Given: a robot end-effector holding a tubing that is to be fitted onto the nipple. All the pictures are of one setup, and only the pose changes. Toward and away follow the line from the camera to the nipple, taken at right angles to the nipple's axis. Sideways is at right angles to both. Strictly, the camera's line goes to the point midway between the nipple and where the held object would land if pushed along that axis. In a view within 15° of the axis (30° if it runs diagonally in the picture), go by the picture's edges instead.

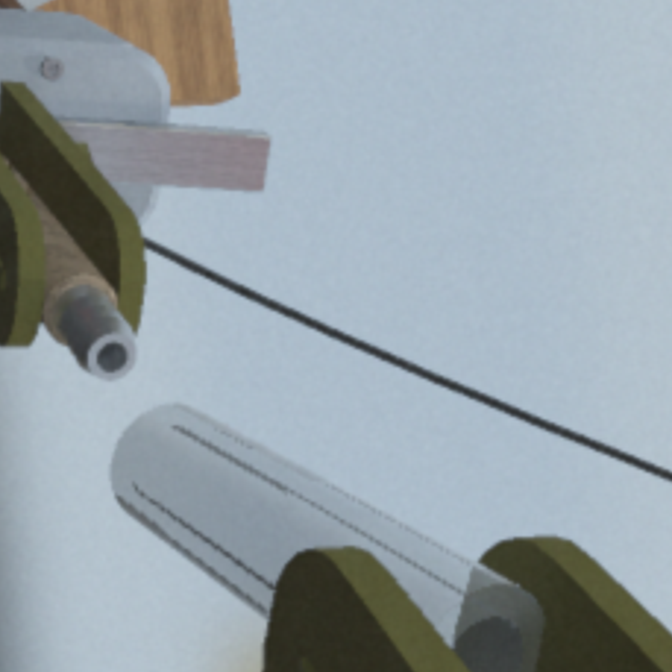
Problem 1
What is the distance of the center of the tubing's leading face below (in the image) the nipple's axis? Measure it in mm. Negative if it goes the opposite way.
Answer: +1
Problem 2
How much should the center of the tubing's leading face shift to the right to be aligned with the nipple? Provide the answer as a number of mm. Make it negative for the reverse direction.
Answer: +1
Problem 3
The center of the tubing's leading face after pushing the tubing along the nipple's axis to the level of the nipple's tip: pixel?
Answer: [101, 365]
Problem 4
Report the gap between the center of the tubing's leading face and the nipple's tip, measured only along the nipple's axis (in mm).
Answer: 27

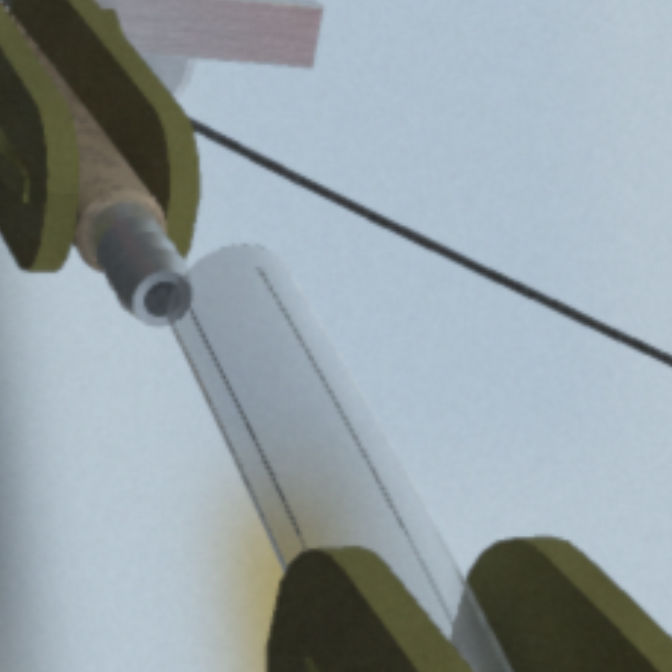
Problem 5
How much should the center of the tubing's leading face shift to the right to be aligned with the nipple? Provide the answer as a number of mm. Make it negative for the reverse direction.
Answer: -6
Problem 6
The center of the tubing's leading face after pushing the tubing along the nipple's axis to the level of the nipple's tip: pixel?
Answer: [223, 289]
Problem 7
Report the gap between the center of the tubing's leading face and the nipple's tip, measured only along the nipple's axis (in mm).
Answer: 2

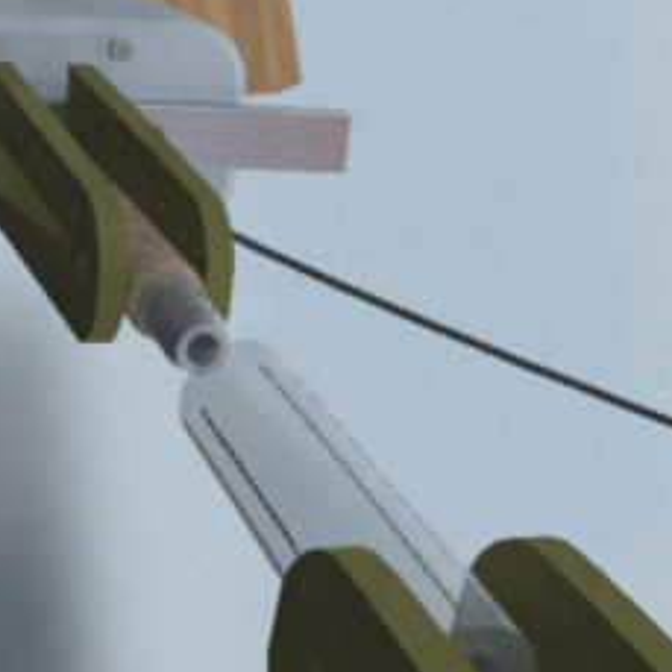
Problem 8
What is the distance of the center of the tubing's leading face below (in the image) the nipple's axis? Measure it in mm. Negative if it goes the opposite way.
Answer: 0
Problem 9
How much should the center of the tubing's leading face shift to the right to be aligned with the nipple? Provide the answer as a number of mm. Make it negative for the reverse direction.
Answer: 0
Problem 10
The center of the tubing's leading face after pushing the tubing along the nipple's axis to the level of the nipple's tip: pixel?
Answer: [202, 351]
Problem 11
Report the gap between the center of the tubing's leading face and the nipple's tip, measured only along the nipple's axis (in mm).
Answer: 13
